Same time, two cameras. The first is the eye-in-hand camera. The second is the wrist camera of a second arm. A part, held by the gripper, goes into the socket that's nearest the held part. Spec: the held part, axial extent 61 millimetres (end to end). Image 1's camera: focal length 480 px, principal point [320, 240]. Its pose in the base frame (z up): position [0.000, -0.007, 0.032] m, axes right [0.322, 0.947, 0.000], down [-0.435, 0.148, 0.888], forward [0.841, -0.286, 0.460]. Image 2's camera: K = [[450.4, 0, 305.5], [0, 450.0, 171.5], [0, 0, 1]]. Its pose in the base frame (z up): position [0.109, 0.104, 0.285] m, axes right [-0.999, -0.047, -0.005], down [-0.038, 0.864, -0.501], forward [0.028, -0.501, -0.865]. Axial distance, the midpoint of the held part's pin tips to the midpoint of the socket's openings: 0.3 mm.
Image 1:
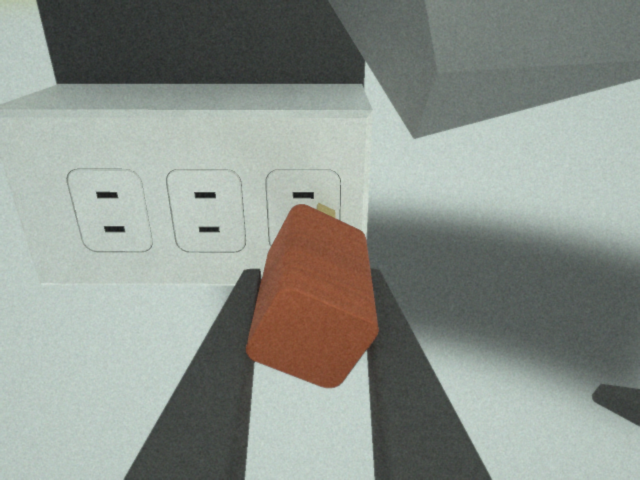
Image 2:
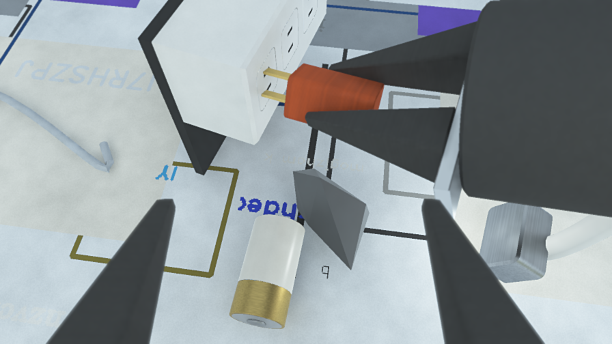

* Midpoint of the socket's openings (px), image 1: [303, 212]
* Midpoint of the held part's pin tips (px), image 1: [317, 222]
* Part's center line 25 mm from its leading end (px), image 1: [315, 260]
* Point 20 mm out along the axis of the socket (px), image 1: [301, 240]
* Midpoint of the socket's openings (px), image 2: [267, 80]
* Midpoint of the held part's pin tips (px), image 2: [264, 81]
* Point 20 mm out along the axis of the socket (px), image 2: [301, 90]
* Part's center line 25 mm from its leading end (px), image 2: [308, 93]
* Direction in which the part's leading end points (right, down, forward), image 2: [-0.94, -0.29, 0.20]
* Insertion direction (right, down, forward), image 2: [-0.93, -0.31, 0.18]
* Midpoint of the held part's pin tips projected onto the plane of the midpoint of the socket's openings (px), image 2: [263, 81]
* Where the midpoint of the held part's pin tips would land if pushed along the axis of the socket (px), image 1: [317, 222]
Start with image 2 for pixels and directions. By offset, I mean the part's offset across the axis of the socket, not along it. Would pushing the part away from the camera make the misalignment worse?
No
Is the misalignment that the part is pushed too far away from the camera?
No
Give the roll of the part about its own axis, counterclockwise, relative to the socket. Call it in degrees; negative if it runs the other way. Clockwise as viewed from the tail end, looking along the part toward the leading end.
-26.9
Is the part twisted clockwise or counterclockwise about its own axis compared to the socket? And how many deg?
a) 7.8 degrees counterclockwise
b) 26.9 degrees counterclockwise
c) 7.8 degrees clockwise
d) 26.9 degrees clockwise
d
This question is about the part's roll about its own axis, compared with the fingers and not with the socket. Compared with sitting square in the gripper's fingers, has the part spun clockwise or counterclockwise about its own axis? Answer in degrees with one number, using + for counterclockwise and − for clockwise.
-26.9
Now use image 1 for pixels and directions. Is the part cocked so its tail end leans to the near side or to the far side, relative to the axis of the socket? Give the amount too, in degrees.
1.4 degrees to the far side
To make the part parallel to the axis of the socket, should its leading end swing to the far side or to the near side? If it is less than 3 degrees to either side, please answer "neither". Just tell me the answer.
neither
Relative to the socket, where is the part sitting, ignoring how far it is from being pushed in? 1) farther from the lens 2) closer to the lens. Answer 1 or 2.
1
